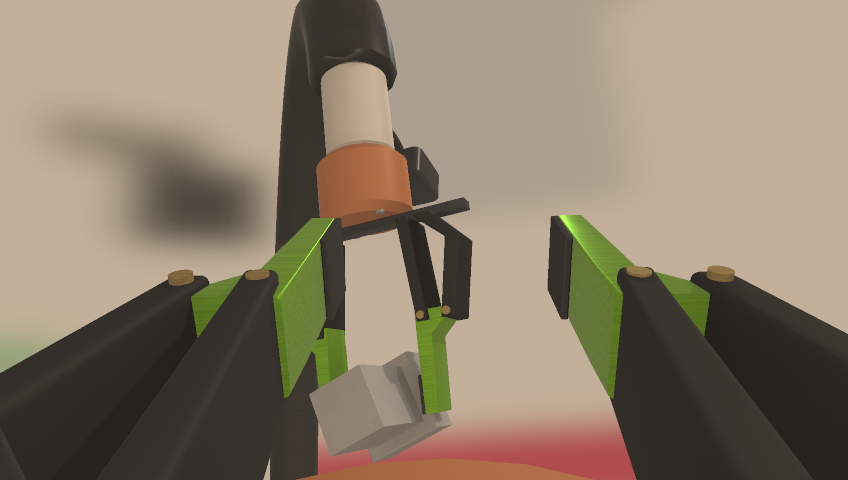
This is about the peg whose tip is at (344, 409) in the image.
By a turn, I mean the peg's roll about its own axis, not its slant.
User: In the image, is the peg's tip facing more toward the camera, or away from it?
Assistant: toward
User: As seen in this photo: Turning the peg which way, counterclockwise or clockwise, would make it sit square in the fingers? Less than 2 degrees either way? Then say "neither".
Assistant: clockwise
